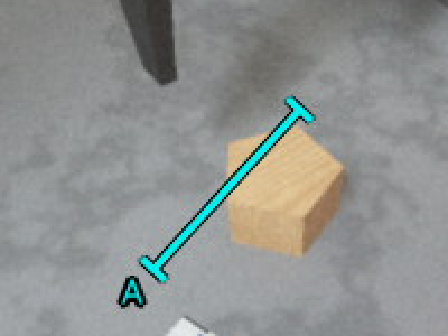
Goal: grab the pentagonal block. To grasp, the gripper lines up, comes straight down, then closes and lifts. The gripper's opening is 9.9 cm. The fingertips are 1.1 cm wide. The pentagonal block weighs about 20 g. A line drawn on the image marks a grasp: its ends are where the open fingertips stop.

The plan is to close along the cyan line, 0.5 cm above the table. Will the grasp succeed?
No.
